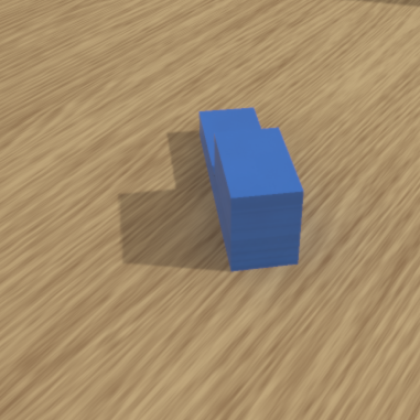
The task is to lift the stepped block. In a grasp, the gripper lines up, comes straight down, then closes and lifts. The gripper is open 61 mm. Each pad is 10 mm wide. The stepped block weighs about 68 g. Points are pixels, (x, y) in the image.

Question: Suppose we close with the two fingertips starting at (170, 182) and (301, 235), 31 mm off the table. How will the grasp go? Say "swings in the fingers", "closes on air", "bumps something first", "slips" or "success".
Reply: slips
